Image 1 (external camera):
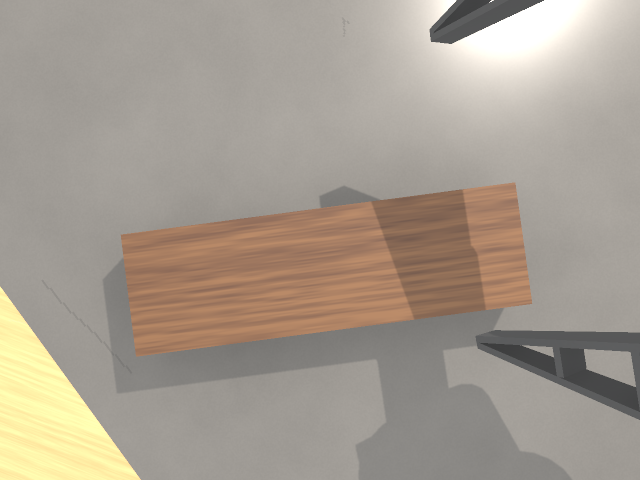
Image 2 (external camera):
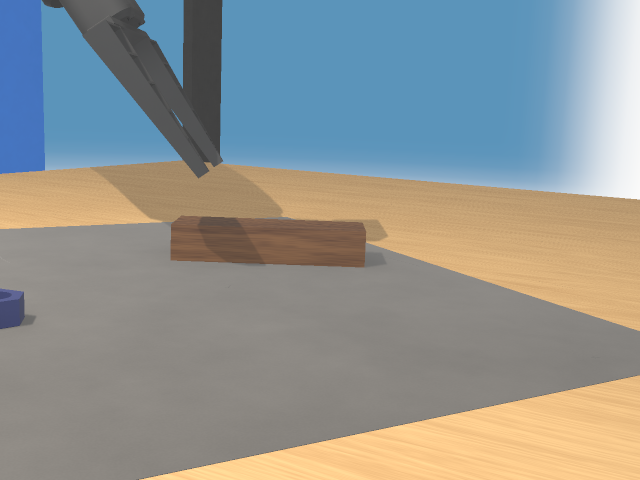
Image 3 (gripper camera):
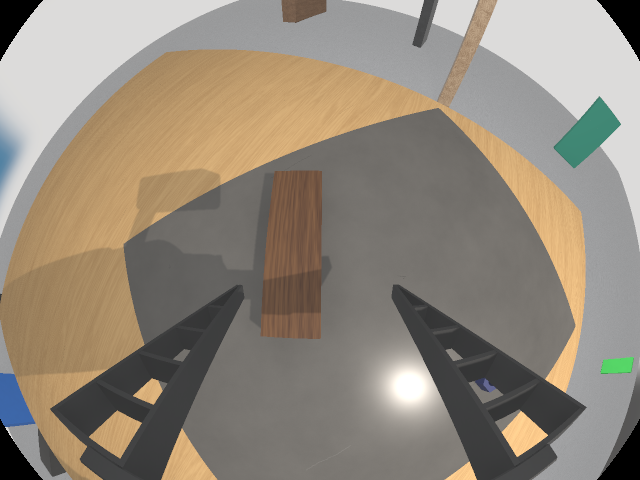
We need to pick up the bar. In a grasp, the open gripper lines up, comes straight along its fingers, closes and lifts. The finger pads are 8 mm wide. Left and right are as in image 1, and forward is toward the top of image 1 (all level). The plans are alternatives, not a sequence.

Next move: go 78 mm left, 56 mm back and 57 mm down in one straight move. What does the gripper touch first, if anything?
The bar

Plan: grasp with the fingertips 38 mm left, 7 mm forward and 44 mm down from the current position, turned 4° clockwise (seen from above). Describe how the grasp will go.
A finger hits the bar on the way in.

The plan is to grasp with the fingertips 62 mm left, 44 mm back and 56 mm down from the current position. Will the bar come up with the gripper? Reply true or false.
true

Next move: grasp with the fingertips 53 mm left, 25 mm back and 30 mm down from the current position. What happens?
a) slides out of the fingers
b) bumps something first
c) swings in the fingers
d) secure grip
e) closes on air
e

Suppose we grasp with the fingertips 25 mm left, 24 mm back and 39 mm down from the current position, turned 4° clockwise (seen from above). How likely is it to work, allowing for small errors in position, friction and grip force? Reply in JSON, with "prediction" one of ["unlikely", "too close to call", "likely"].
{"prediction": "too close to call"}

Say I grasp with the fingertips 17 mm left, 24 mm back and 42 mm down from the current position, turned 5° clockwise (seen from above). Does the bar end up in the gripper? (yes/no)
yes

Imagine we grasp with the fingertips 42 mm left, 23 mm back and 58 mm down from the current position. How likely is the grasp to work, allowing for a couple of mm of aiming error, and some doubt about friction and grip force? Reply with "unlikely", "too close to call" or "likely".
likely

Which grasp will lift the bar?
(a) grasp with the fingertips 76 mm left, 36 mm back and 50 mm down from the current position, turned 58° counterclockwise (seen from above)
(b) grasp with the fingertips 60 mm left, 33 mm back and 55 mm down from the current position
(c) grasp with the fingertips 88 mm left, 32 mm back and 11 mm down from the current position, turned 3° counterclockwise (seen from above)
(b)

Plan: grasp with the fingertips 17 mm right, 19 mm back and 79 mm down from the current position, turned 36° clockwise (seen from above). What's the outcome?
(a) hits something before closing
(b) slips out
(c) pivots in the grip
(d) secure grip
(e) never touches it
a
